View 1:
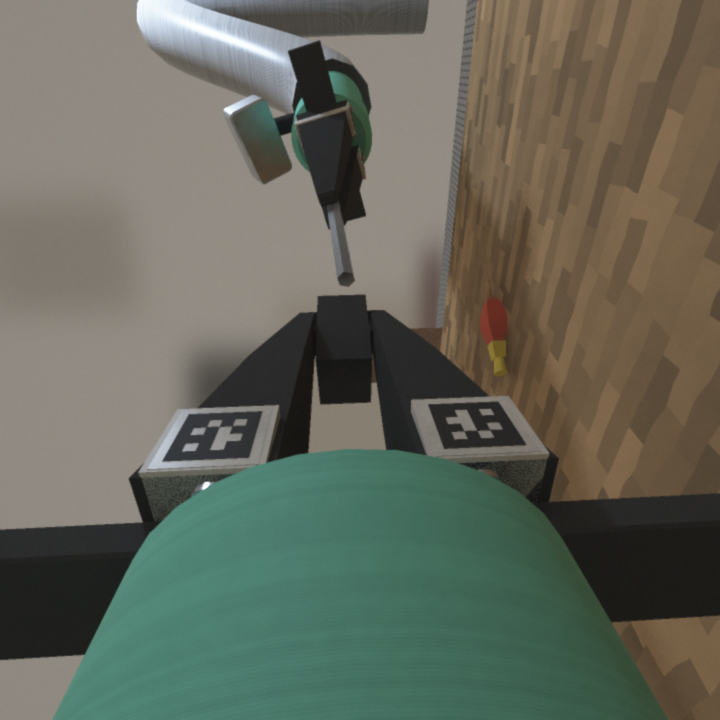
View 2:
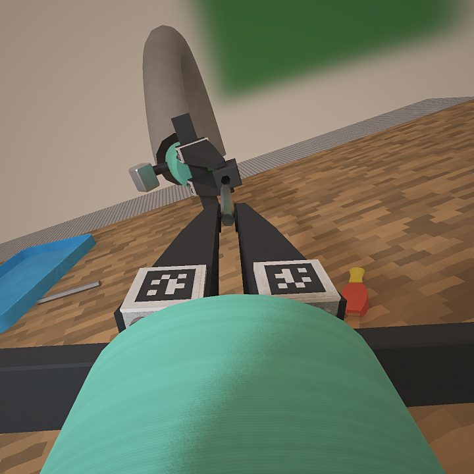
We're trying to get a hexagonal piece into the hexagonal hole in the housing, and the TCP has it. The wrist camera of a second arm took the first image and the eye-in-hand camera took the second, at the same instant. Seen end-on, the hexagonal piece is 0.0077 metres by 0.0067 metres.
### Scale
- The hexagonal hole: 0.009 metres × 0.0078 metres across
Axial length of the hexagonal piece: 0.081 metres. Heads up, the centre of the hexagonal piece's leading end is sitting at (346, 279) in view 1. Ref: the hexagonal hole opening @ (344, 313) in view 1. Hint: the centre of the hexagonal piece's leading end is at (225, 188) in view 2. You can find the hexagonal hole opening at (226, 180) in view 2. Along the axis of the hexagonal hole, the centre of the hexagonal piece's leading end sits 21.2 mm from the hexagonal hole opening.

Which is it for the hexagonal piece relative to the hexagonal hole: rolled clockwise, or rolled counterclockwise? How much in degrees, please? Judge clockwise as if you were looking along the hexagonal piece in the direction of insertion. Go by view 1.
15° clockwise
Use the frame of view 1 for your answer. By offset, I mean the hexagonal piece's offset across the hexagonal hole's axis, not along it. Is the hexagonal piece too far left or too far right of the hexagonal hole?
right
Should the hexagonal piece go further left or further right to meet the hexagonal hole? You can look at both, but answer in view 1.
left
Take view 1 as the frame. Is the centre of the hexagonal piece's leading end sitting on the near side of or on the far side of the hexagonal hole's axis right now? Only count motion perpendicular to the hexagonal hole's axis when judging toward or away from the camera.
Near side
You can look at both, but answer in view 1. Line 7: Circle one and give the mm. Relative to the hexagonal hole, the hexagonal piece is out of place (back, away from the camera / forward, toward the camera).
Forward, toward the camera, 1.1 mm
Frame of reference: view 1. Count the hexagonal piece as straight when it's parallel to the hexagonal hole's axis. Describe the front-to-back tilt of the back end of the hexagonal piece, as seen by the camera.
Leaning away from the camera
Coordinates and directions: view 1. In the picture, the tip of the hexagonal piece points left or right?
right
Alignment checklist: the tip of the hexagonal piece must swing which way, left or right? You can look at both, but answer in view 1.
left
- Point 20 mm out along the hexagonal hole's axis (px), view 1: (343, 283)
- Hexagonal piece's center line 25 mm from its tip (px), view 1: (341, 250)
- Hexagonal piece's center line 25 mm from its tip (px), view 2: (225, 196)
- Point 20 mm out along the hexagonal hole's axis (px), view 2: (226, 186)
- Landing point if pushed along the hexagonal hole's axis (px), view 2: (225, 182)
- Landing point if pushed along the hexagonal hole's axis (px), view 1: (347, 310)
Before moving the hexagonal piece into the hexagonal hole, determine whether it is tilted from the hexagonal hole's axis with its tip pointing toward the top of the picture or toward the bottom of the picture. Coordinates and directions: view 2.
Down
